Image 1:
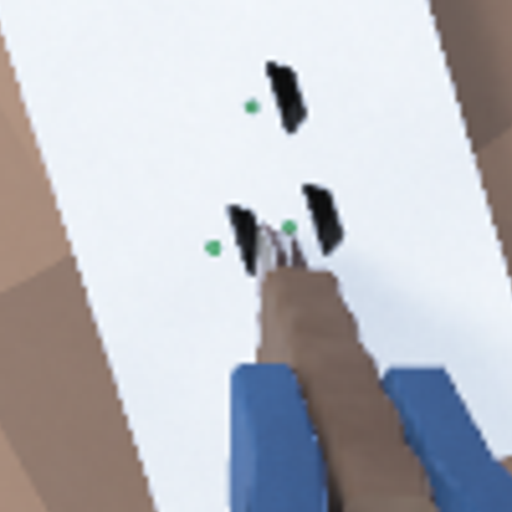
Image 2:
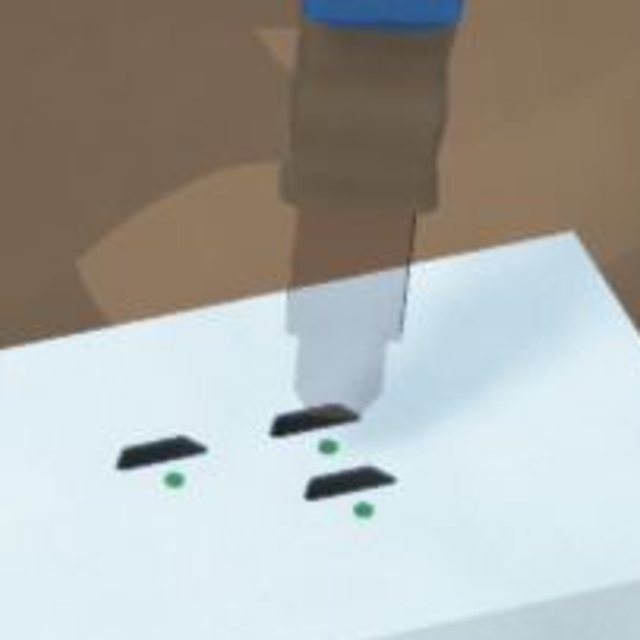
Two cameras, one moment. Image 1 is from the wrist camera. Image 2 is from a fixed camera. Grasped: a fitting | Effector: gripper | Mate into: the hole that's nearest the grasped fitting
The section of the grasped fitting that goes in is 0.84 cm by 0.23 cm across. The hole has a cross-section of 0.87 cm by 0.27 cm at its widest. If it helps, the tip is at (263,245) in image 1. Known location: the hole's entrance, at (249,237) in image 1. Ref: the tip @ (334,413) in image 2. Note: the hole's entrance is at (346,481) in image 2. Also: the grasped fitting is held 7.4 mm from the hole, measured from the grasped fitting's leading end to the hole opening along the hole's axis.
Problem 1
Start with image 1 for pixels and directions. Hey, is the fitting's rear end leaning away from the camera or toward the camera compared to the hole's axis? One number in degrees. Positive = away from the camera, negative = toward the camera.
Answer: 3
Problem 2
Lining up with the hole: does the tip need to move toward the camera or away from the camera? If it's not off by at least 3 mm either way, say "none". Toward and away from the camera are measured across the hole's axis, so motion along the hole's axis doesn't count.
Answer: none
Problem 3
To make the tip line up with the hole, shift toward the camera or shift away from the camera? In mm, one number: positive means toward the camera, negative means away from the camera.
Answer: -1.3
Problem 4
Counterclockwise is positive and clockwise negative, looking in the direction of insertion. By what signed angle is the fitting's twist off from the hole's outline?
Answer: -21°
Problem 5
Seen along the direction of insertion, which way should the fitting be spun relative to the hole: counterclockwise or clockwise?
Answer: It should be spun counterclockwise.
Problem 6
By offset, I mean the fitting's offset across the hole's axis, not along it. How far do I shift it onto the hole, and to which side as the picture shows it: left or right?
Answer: 1.6 mm to the left
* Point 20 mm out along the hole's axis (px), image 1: (255,295)
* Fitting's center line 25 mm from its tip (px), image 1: (295,332)
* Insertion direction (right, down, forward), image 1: [0.11, -0.15, 0.98]
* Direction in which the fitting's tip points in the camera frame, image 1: [0.02, -0.19, 0.98]
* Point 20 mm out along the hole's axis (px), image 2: (359,321)
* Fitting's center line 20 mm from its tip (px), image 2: (353,238)
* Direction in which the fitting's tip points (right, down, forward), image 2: [-0.02, 0.78, 0.63]
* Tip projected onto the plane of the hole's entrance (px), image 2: (329,472)
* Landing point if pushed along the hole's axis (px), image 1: (260,226)
